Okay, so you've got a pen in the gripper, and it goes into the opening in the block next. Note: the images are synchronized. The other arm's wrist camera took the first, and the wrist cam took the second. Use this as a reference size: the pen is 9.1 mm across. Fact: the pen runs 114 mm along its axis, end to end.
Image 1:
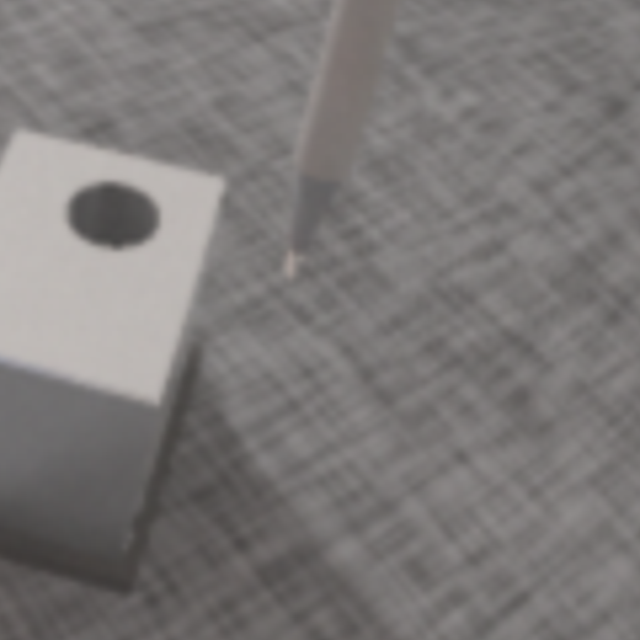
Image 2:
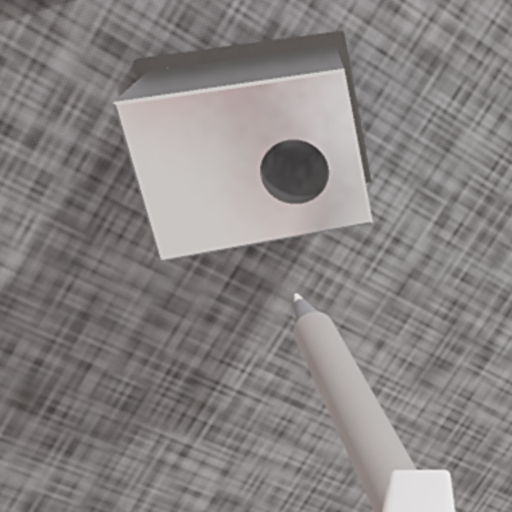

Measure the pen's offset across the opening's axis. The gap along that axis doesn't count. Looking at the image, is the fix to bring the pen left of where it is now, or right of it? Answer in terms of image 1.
The fix is to bring it left.
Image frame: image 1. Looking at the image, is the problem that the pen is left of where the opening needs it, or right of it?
It's right of it.
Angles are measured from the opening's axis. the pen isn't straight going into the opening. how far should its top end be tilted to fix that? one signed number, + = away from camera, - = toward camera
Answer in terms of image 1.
-10.3°
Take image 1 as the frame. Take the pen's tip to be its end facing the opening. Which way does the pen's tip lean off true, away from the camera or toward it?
Toward
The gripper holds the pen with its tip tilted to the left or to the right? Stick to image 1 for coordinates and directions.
The tip is tilted to the left.
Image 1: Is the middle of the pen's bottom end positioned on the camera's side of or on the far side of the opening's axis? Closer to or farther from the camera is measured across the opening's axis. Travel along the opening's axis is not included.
camera's side
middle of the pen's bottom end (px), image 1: (288, 277)
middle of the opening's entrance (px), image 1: (113, 214)
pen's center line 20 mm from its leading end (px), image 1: (319, 173)
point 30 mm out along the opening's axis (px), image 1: (129, 73)
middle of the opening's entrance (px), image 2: (294, 172)
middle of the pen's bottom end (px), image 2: (296, 295)
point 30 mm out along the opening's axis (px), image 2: (294, 208)
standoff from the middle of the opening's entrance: 1.9 mm
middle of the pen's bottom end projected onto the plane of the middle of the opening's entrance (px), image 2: (296, 292)
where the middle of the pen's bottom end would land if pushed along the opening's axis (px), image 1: (285, 285)
